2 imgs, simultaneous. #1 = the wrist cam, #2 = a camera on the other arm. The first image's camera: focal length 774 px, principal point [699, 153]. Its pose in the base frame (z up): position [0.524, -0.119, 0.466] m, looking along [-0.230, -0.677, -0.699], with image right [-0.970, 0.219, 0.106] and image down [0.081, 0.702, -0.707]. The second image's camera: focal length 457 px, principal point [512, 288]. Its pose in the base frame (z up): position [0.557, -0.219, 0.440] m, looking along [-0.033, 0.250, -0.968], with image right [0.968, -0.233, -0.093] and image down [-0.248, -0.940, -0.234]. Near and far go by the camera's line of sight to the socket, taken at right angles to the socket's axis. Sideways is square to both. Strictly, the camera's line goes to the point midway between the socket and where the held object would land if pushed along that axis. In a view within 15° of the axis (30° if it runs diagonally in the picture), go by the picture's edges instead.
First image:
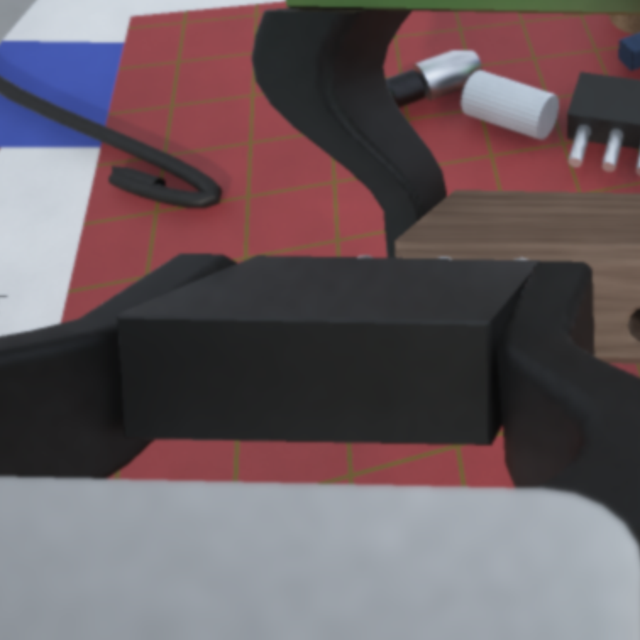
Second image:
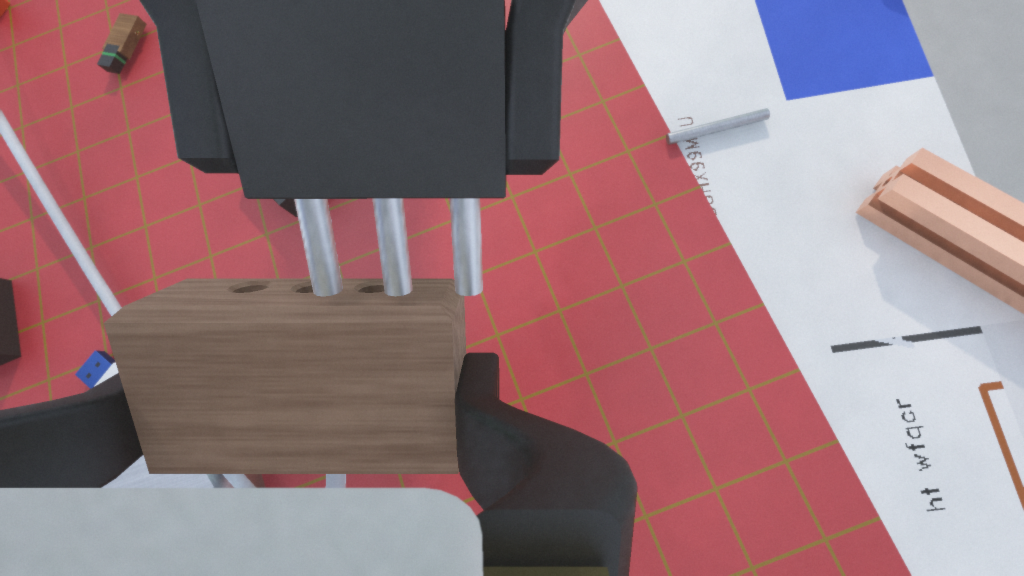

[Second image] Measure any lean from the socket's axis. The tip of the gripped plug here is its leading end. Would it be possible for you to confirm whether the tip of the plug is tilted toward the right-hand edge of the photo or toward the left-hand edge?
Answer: It is tilted toward the right-hand edge.
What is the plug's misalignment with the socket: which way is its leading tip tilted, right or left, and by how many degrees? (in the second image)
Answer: Right, 2 degrees
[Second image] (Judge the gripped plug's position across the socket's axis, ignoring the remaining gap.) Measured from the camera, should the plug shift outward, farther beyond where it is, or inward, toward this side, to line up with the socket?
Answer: Outward
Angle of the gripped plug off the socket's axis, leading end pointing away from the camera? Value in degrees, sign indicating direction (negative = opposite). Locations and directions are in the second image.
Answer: 6
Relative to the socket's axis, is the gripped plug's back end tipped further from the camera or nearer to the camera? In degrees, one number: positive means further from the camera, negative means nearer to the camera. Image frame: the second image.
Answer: -6
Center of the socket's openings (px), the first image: [571, 325]
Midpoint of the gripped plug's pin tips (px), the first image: [443, 271]
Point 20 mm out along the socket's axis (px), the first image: [547, 390]
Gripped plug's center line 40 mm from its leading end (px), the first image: [316, 372]
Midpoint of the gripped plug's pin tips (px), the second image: [398, 290]
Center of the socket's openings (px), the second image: [312, 286]
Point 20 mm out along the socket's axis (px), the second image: [297, 180]
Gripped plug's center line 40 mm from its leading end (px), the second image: [367, 20]
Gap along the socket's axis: 3 mm
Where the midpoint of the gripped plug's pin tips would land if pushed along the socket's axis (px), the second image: [399, 304]
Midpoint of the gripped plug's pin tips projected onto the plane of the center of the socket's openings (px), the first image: [449, 265]
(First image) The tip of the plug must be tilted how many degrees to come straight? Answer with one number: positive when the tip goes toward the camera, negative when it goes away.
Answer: +6°
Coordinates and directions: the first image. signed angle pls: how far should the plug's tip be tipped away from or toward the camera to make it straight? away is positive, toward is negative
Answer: -6°
